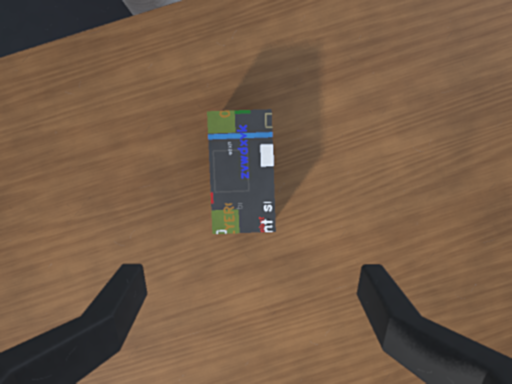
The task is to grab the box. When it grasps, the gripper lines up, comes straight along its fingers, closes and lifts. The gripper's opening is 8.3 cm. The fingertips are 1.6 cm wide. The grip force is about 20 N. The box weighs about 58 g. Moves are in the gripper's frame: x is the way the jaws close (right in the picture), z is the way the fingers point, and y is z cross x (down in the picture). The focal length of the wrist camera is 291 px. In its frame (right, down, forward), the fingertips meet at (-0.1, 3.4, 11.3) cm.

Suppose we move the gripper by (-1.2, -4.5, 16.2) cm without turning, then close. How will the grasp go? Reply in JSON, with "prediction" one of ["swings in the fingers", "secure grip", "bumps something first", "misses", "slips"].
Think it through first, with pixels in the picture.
Open fingertips: (190, 110) and (288, 110)
Their height above the table: 3.3 cm
Way in: clear.
The fingers overlap it by 1.6 cm from their tips.
Width at the pads: 5.1 cm
Once gripped, the pads press on it head-on.
Weight: about 58 g
Center of mass: (242, 172)
The pads can hold that.
Answer: {"prediction": "secure grip"}

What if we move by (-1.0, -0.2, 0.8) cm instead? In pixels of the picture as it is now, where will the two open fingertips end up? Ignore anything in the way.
(126, 262) and (328, 262)

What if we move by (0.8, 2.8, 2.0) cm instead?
(184, 299) and (354, 299)

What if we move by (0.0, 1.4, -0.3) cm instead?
(147, 315) and (356, 315)

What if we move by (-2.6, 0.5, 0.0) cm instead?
(81, 289) and (292, 290)

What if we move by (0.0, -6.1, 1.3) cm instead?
(134, 114) and (371, 116)

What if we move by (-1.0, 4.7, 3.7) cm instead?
(161, 304) and (308, 304)

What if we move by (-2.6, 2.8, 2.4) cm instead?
(117, 294) and (283, 294)

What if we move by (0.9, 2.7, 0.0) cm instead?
(174, 331) and (370, 331)
